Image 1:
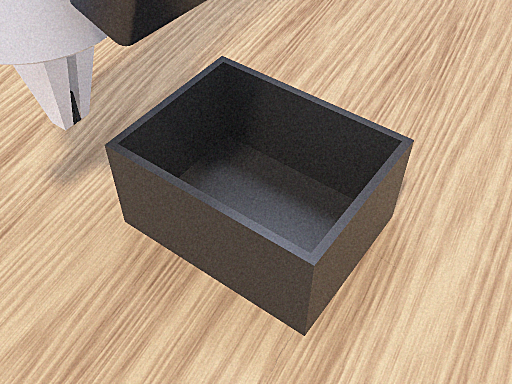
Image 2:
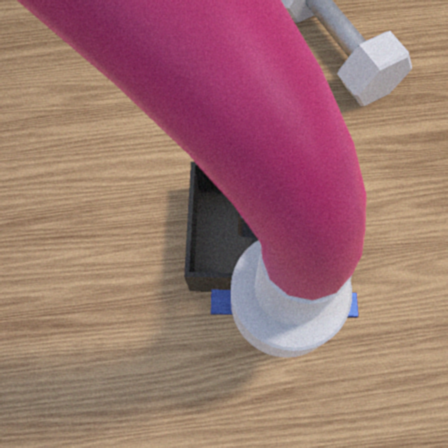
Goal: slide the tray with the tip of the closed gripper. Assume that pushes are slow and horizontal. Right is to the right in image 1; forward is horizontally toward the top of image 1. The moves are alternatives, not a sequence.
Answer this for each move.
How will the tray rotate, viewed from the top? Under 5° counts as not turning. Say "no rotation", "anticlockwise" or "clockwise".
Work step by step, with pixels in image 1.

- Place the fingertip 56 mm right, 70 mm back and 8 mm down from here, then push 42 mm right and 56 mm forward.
Center of mass: (259, 191)
Path: (175, 248) to (274, 152)
Looking along the push, its line passes 1 mm right of the center of mass.
That leaves almost no lever to turn it.
Answer: no rotation

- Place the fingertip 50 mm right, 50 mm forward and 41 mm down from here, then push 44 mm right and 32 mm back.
Center of mass: (259, 191)
Path: (190, 116) to (266, 154)
Looking along the push, its line passes 35 mm left of the center of mass.
Pushing on the left turns it clockwise.
Answer: clockwise

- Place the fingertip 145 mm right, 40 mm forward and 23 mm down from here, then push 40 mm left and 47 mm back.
Center of mass: (259, 191)
Path: (356, 105) to (287, 164)
Looking along the push, its line passes 1 mm left of the center of mass.
That leaves almost no lever to turn it.
Answer: no rotation

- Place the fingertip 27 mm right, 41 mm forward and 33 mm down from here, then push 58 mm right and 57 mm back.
Center of mass: (259, 191)
Path: (147, 116) to (247, 190)
The line of the push goes through the center of mass.
That leaves almost no lever to turn it.
Answer: no rotation

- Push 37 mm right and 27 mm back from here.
Center of mass: (259, 191)
Path: (71, 119) to (140, 158)
Looking along the push, its line passes 36 mm right of the center of mass.
Pushing on the right turns it counterclockwise.
Answer: anticlockwise

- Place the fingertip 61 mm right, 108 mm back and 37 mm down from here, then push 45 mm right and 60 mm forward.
Center of mass: (259, 191)
Path: (187, 367) to (293, 246)
Looking along the push, its line passes 28 mm right of the center of mass.
Pushing on the right turns it counterclockwise.
Answer: anticlockwise

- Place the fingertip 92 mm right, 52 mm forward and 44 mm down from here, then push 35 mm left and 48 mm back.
Center of mass: (259, 191)
Path: (261, 119) to (197, 177)
Looking along the push, its line passes 42 mm right of the center of mass.
Pushing on the right turns it counterclockwise.
Answer: anticlockwise

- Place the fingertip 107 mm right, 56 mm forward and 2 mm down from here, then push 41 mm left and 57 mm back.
Center of mass: (259, 191)
Path: (288, 56) to (207, 125)
Looking along the push, its line passes 32 mm right of the center of mass.
Pushing on the right turns it counterclockwise.
Answer: anticlockwise
